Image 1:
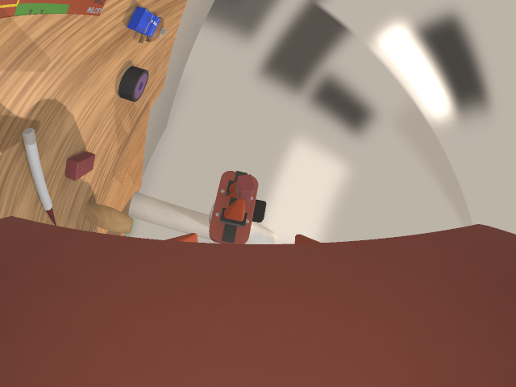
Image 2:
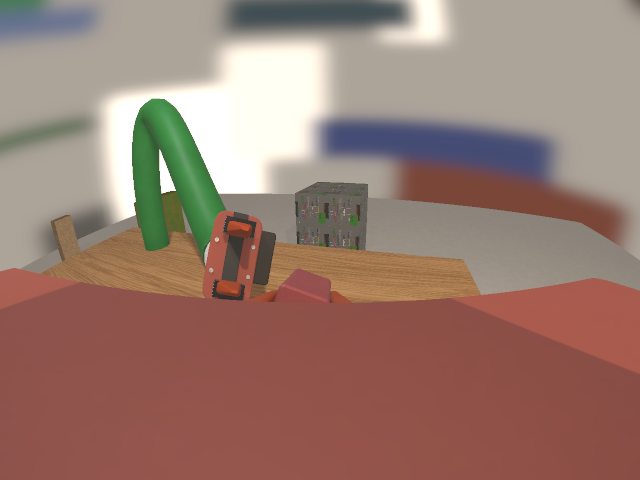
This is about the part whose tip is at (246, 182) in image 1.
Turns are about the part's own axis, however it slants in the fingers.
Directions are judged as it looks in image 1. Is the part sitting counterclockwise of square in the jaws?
Yes
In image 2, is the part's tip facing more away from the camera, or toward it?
Away
